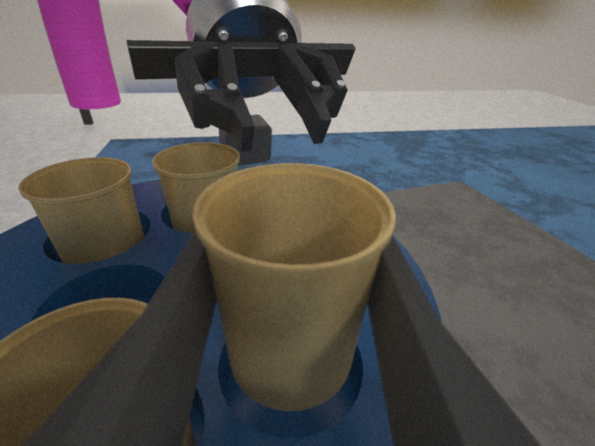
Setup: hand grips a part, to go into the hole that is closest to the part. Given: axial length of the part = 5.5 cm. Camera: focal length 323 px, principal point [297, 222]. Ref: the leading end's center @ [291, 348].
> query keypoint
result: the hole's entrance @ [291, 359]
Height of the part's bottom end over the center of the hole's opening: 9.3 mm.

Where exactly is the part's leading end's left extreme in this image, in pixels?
[230, 347]
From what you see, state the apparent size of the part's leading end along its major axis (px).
122
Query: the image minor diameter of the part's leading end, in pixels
107
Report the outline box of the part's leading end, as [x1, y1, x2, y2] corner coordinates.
[229, 302, 351, 410]
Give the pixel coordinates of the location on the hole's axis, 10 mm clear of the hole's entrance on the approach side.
[291, 340]
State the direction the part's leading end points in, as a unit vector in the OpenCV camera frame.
[-0.03, 0.83, 0.56]
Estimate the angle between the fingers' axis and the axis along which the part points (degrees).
90.0
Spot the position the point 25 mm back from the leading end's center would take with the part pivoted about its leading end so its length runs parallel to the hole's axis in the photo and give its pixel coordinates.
[292, 293]
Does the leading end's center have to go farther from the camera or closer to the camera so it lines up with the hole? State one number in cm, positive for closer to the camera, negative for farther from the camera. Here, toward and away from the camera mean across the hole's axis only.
-0.24
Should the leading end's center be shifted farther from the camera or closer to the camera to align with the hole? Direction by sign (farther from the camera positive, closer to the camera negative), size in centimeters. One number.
0.24
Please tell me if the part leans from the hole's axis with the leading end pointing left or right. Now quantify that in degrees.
0.0°
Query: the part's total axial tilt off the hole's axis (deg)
0.1
